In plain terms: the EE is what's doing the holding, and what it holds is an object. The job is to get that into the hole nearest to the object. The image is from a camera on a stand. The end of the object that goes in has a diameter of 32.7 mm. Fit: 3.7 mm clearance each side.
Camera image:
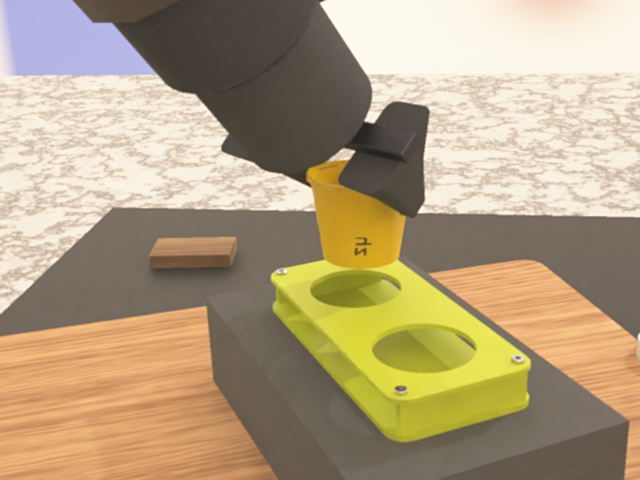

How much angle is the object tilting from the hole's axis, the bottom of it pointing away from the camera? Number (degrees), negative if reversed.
-2.4

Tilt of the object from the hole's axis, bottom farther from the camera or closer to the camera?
Closer

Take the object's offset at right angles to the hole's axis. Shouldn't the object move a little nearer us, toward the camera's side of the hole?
Yes

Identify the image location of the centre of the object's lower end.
[361, 255]

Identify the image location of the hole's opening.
[355, 287]

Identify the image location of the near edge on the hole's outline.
[356, 307]

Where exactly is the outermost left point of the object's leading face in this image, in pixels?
[323, 255]

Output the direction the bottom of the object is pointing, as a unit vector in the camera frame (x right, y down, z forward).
[0.02, 0.94, 0.33]

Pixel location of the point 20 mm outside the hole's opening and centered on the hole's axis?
[354, 245]

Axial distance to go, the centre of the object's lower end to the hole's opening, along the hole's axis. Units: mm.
13.1 mm

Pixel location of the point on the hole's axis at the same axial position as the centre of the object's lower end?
[354, 260]

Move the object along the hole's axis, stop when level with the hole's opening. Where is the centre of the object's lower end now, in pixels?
[361, 282]

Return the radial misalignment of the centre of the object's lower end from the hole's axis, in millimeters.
5.9 mm
